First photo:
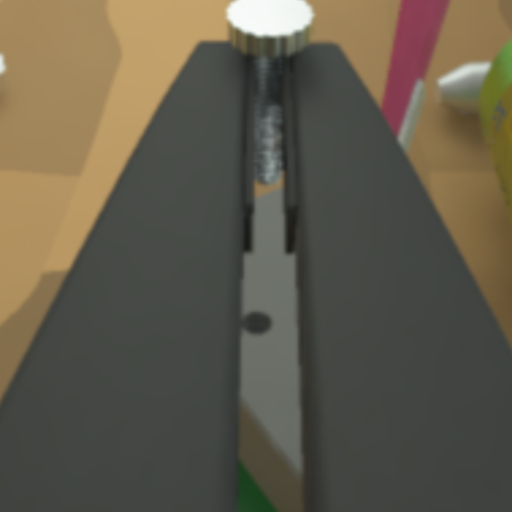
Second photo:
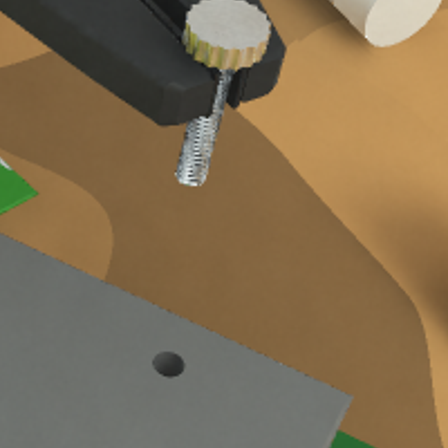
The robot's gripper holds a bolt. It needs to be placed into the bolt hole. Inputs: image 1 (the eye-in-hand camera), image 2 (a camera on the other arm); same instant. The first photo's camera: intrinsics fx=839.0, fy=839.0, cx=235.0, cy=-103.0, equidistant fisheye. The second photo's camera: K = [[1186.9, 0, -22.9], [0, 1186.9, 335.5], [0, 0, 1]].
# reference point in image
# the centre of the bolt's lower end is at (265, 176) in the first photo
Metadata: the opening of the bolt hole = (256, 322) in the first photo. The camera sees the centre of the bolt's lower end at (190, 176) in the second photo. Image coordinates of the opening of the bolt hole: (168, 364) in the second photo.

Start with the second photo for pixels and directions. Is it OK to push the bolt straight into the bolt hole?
Not yet. Move the bolt 3.8 mm right and 3.4 mm towards the camera. Then push it straight in.
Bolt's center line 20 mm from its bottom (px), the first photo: (268, 73)
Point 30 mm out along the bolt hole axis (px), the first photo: (260, 218)
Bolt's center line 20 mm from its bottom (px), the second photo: (214, 79)
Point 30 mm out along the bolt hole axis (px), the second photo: (195, 257)
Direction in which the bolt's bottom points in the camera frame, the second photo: [-0.03, 0.61, 0.79]
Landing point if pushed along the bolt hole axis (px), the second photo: (152, 345)
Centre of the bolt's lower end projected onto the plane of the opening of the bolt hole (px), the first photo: (259, 343)
